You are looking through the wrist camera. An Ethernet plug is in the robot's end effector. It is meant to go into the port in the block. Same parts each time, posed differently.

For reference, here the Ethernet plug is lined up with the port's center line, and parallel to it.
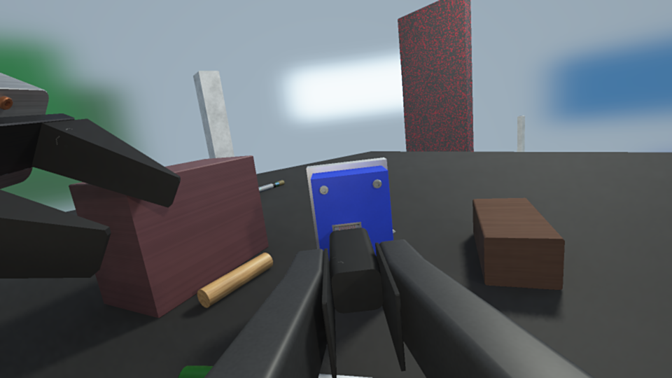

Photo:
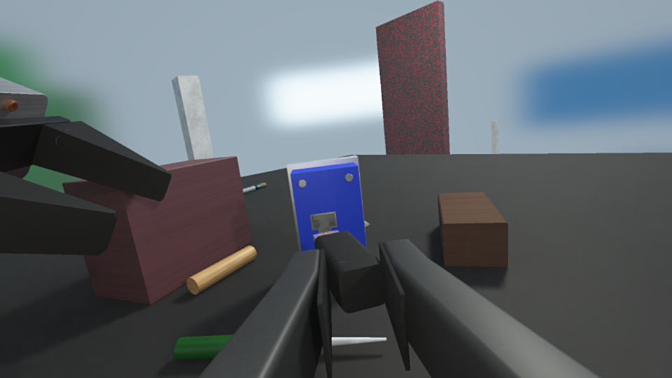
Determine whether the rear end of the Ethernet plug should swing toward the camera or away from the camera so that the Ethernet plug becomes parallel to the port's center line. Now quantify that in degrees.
away, 2°
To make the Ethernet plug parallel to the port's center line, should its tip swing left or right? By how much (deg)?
right, 10°
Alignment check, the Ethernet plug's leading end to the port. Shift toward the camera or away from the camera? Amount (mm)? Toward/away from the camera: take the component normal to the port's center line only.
toward, 2.3 mm
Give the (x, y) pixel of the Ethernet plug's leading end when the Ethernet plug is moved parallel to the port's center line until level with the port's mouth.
[324, 225]
